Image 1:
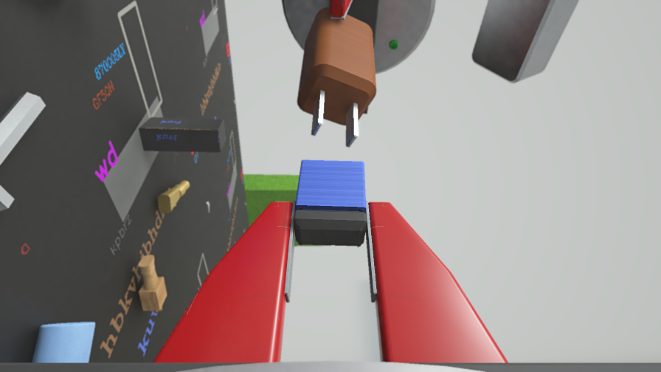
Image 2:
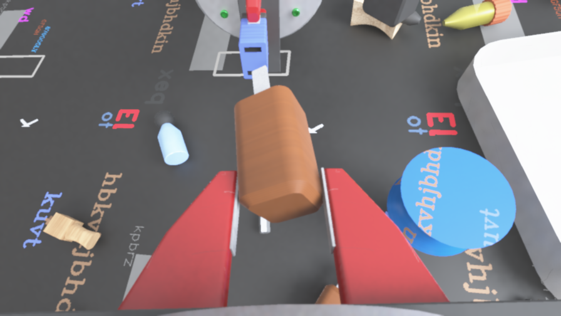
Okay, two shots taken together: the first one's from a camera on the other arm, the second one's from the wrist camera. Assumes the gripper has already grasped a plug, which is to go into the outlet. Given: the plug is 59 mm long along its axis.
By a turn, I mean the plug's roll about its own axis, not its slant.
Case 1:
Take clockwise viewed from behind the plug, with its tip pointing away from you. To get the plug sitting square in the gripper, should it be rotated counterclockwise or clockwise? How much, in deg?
Clockwise, 24°

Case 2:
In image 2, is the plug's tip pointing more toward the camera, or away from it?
Away
